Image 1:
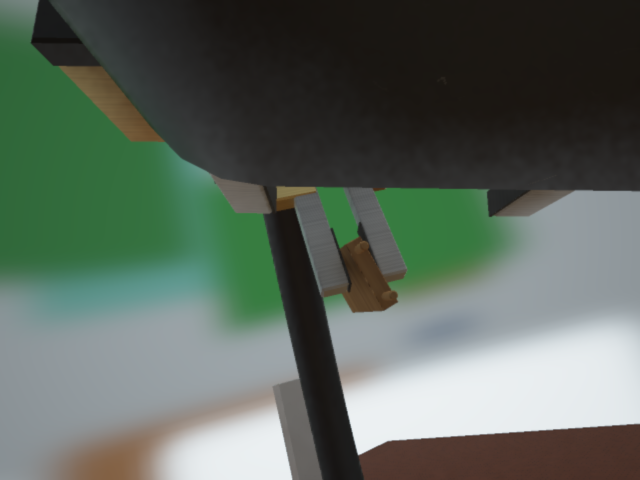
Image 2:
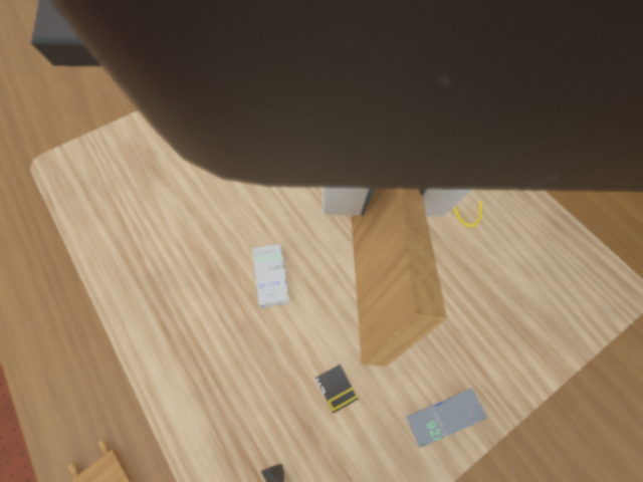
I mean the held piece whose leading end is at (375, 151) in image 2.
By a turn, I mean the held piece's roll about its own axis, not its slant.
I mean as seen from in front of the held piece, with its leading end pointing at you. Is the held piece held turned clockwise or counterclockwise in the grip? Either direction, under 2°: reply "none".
Counterclockwise
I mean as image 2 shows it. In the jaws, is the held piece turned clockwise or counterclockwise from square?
Clockwise
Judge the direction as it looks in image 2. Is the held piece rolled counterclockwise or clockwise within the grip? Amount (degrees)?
Clockwise, 16.7°
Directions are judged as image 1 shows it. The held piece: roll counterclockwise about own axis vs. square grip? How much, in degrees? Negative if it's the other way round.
16.7
